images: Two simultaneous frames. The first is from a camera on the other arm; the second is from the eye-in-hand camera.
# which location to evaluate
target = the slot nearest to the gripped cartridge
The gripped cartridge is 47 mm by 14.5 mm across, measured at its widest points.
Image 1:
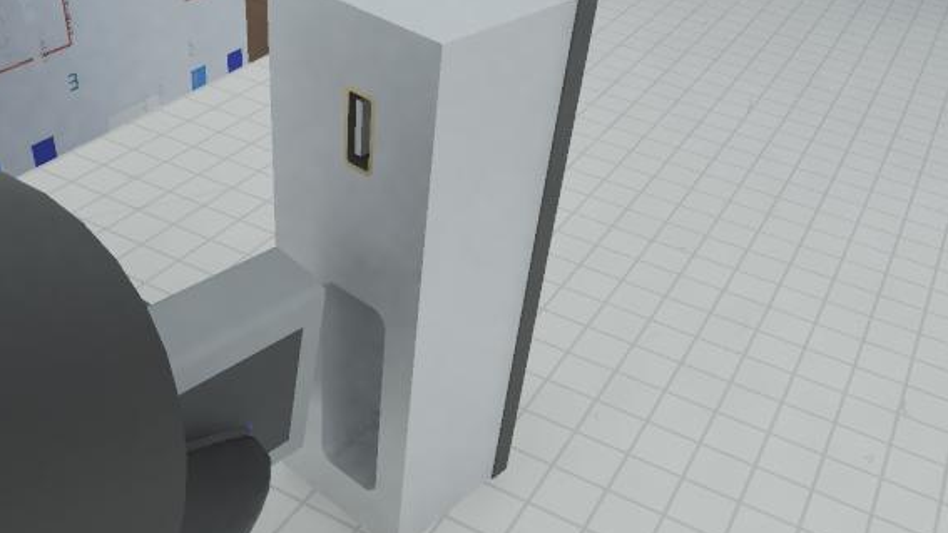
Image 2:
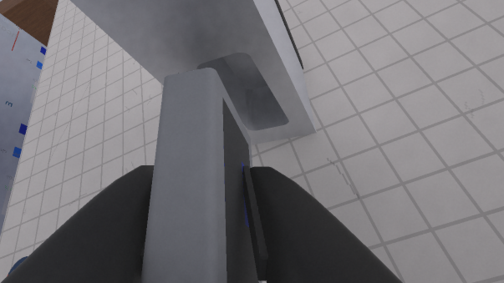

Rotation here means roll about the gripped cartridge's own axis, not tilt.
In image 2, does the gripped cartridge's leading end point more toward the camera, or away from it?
away

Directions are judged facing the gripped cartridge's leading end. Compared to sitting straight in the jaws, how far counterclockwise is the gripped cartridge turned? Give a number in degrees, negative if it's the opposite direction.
-19

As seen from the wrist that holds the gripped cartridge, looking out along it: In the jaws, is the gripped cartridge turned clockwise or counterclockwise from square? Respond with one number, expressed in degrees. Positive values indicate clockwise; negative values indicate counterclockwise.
-19
